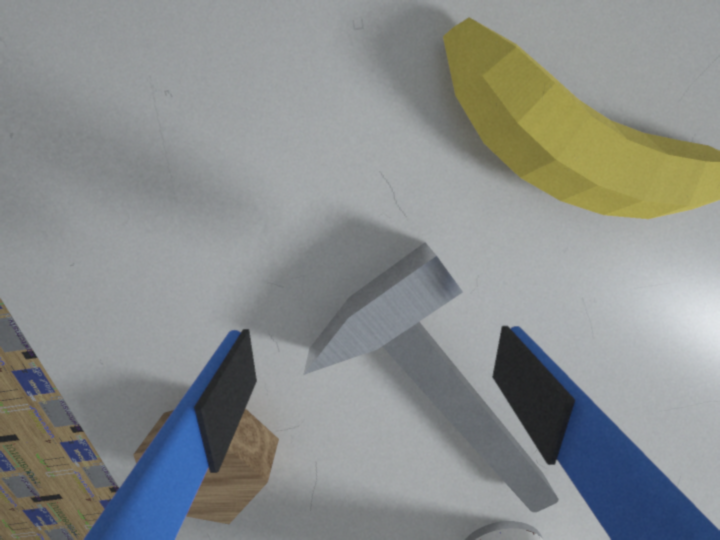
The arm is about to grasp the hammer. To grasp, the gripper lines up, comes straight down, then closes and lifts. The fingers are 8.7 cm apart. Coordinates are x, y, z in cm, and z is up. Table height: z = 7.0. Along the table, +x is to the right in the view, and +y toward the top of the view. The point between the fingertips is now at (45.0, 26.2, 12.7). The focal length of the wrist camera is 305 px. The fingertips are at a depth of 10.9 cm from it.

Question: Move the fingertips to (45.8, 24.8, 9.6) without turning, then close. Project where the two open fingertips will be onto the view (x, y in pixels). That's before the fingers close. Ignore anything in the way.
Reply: (295, 340) and (480, 337)

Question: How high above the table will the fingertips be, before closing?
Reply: 2.6 cm

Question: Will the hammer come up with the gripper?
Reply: No

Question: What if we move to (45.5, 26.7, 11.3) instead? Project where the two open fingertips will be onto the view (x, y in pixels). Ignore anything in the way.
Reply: (277, 321) and (496, 318)

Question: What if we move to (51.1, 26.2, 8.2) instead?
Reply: (405, 298) and (577, 296)

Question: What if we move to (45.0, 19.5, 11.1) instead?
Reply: (280, 452) and (460, 448)

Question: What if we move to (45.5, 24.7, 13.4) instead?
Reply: (265, 402) and (511, 398)

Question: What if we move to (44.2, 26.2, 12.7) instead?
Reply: (230, 355) and (473, 352)

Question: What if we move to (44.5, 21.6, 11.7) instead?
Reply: (260, 430) and (458, 426)

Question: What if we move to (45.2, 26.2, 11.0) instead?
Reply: (271, 331) and (484, 328)
